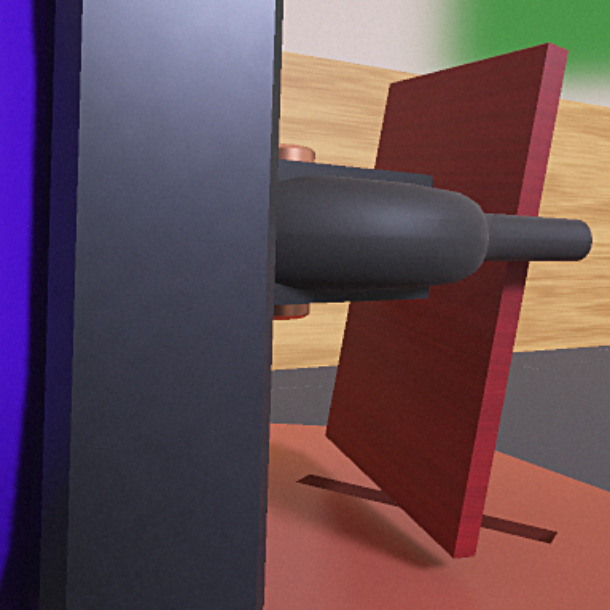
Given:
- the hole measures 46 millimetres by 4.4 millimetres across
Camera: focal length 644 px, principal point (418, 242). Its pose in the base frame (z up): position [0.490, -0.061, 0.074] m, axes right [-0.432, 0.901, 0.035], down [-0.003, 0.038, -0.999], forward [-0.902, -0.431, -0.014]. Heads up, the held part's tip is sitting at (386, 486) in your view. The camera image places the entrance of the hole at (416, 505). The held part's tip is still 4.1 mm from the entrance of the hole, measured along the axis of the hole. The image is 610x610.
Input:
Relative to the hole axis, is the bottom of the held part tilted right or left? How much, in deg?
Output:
Left, 8°

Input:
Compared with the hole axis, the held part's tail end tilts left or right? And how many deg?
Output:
Right, 8°

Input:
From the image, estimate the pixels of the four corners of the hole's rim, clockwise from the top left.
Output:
(295, 482), (309, 474), (557, 531), (550, 544)

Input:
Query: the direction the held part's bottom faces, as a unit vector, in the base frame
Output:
[0.07, -0.13, -0.99]

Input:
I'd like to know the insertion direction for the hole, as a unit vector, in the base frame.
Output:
[0.00, 0.00, -1.00]

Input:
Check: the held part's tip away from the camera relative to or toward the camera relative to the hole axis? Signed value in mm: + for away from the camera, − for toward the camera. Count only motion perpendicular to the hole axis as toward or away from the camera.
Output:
-2.6

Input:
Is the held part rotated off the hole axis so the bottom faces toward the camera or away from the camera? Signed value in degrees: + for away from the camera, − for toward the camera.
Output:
-1

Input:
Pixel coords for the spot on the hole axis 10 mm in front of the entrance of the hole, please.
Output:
(419, 445)

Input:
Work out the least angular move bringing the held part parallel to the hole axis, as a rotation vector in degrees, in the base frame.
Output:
[7, 4, 0]

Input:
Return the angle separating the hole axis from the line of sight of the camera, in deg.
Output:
67°

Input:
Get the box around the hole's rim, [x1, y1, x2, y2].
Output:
[295, 474, 557, 544]

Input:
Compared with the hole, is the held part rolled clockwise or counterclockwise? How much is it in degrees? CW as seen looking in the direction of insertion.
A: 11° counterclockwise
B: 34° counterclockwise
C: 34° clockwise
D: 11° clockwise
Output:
C

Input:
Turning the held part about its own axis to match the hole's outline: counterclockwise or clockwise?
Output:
Counterclockwise

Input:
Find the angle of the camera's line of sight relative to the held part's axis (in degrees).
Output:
69°

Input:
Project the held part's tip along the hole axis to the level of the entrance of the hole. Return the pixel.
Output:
(385, 511)

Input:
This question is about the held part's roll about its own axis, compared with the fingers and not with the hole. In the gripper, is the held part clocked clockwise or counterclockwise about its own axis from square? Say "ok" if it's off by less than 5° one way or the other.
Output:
Clockwise

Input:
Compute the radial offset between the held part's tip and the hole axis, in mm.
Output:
5.7 mm
